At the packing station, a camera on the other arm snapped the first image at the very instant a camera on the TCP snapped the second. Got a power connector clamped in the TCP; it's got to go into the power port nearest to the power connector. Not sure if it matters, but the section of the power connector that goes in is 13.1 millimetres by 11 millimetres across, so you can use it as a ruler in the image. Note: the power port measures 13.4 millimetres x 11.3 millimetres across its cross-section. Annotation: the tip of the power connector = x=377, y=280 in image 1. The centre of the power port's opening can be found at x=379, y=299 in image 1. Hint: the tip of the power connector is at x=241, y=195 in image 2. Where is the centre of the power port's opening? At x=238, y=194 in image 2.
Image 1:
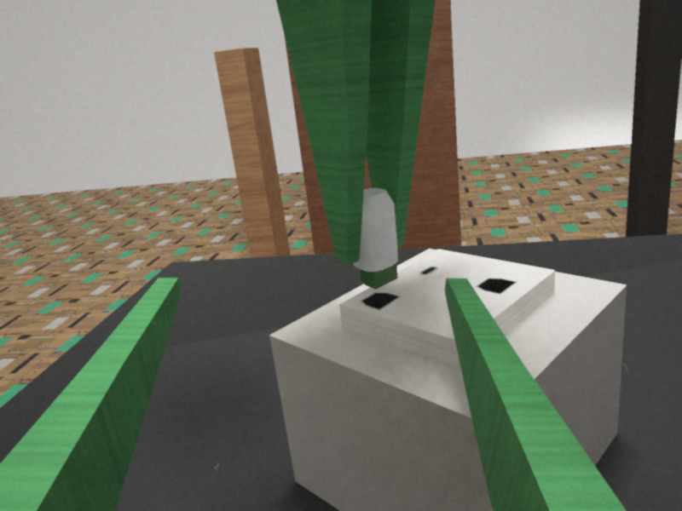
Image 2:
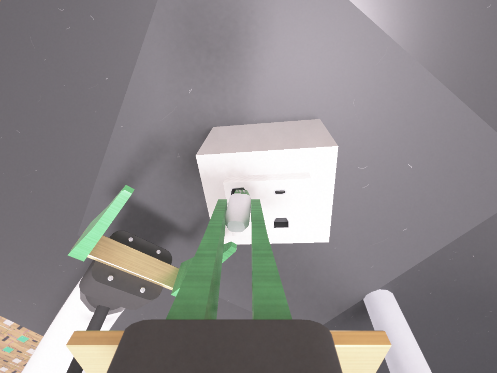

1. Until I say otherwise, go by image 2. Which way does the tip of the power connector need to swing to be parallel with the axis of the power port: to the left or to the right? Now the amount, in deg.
0 deg
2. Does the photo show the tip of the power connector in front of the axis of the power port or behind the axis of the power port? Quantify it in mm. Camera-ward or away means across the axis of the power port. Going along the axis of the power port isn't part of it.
in front, 3.8 mm
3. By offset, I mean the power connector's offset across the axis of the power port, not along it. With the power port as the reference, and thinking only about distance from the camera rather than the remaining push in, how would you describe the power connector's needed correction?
Further from the camera
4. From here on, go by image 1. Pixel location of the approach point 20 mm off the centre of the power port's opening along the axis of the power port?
x=374, y=255
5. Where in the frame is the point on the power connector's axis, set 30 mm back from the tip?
x=371, y=213
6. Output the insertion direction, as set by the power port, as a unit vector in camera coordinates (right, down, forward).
[0.12, 0.94, 0.33]
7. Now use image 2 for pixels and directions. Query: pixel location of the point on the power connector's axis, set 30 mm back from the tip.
x=237, y=218
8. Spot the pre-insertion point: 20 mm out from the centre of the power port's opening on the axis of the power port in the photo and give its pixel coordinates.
x=236, y=207
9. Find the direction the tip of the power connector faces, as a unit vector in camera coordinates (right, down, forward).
[0.08, -0.55, 0.83]
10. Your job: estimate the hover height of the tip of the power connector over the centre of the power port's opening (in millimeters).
6.7 mm
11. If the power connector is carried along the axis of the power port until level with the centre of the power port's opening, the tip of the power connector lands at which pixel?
x=242, y=190
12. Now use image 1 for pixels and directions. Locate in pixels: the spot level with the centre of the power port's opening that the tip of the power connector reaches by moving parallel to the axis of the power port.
x=379, y=295
